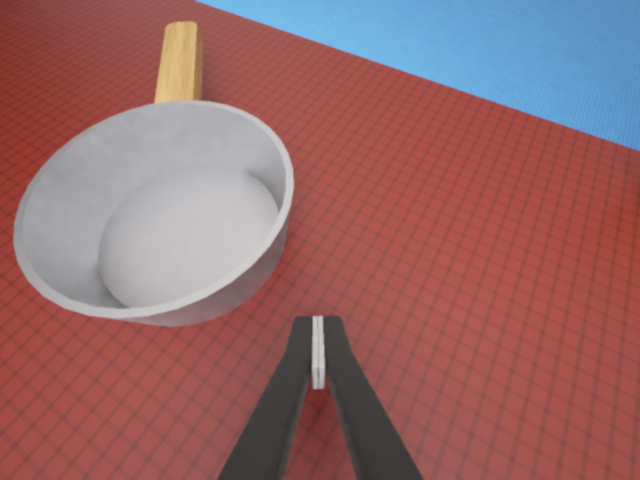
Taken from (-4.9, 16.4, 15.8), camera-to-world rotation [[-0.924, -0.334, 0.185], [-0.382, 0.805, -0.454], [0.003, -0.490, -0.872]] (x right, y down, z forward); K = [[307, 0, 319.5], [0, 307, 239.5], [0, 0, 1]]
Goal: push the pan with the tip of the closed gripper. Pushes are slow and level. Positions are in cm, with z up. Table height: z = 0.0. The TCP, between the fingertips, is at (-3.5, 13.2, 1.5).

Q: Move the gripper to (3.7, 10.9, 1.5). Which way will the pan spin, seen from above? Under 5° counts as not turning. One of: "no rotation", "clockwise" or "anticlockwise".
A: no rotation
